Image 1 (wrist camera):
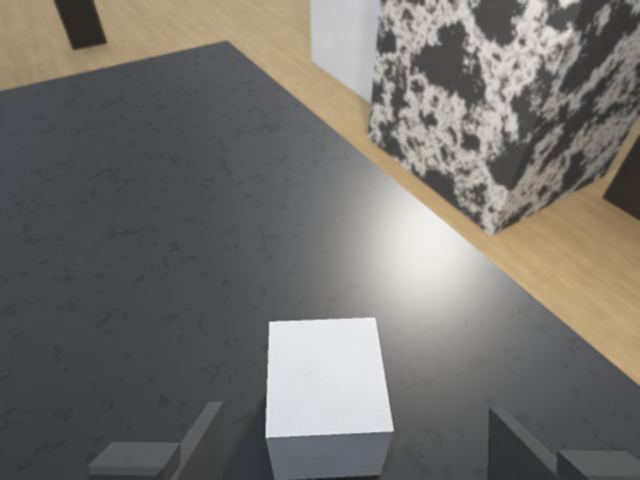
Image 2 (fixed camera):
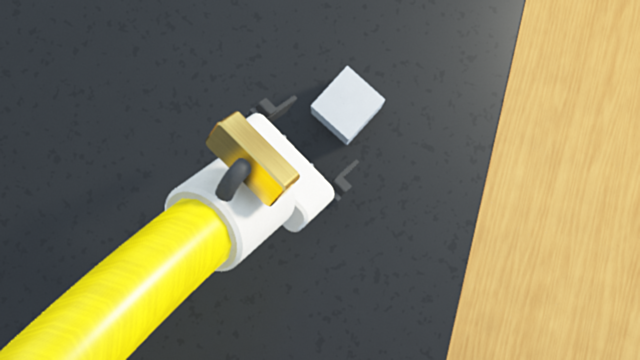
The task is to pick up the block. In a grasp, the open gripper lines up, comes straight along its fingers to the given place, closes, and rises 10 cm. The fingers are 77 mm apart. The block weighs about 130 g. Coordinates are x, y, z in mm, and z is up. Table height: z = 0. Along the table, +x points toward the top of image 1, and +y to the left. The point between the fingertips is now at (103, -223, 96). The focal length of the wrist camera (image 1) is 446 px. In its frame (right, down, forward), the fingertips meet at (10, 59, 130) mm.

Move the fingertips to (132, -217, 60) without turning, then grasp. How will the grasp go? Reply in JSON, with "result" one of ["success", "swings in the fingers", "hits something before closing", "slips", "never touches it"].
{"result": "slips"}

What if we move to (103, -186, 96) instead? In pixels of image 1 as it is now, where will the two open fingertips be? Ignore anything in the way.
(96, 438) and (359, 442)

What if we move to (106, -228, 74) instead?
(247, 455) and (478, 459)
